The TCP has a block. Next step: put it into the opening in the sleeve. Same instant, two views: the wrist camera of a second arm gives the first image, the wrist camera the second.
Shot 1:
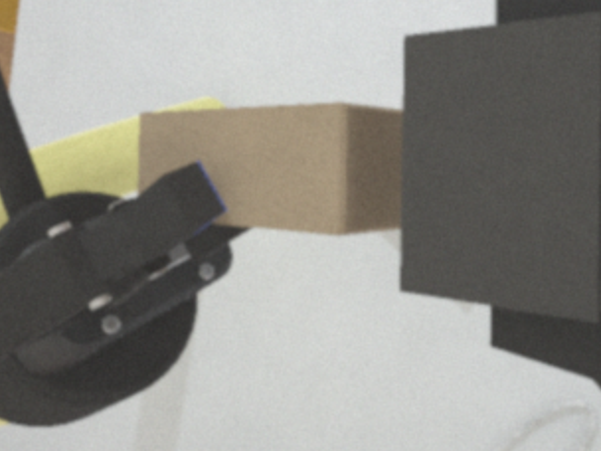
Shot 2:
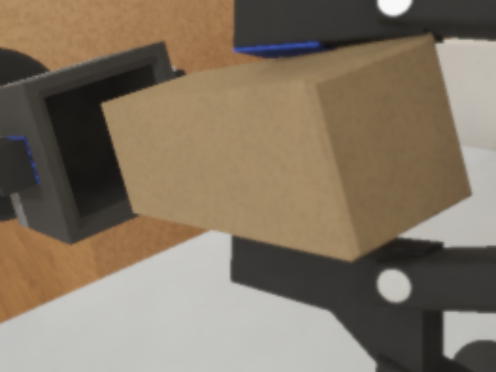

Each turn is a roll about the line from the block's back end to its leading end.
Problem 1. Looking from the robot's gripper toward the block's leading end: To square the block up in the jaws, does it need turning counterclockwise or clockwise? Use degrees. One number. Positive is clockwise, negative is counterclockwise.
19

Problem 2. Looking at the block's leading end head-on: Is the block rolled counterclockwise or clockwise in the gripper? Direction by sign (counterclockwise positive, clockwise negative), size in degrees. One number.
-19
